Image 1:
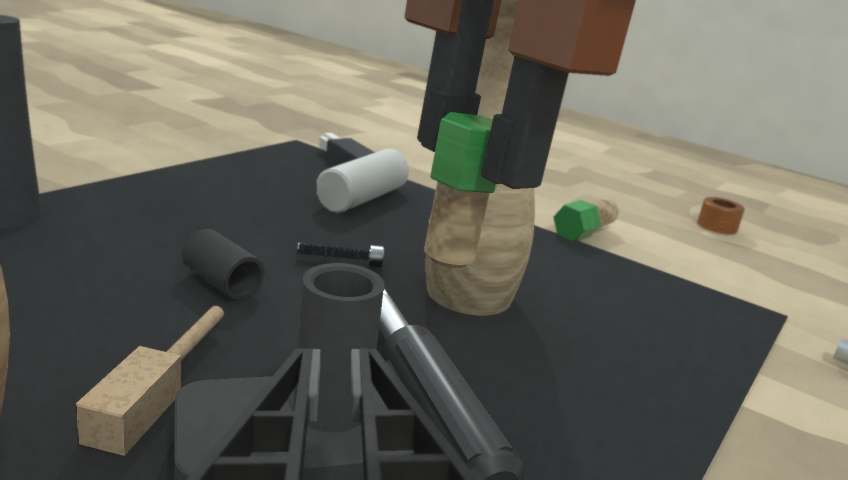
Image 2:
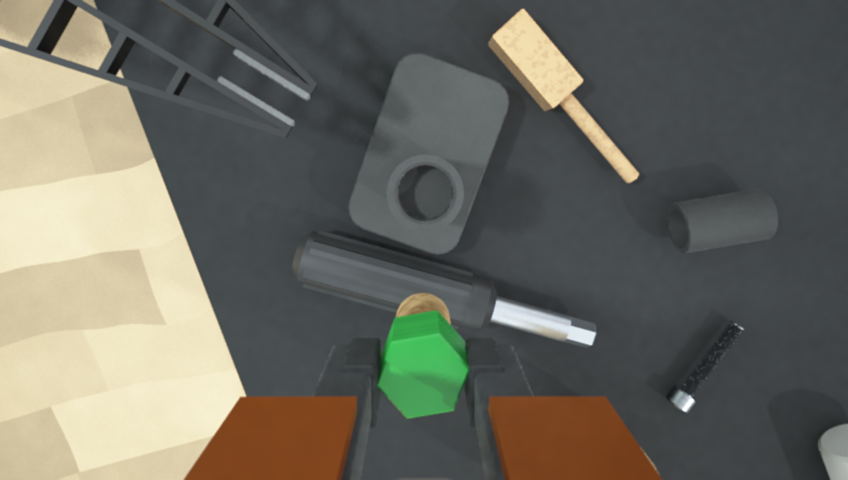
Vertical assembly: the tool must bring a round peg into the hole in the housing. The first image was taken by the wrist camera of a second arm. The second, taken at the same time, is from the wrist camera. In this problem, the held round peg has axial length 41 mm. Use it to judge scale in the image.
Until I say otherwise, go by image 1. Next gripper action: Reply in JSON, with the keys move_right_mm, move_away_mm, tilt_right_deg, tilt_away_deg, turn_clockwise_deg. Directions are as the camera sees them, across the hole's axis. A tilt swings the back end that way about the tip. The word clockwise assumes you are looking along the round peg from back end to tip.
{"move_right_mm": -27.7, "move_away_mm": -21.1, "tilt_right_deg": -2, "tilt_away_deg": -2, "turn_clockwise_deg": 0}
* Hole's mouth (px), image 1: (343,281)
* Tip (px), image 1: (448,259)
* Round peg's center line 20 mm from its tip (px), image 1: (461,195)
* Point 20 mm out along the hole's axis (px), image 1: (351,210)
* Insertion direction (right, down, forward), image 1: [-0.13, 0.91, 0.39]
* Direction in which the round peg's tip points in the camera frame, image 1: [-0.18, 0.92, 0.36]
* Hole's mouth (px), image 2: (425,193)
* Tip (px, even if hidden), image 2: (422,316)
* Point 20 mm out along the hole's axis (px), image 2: (425,198)
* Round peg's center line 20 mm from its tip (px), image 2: (422,341)
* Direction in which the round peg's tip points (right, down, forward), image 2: [0.00, -0.18, 0.98]
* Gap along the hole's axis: 0.4 mm
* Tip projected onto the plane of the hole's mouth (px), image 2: (422,316)
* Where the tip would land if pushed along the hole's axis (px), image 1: (448,261)
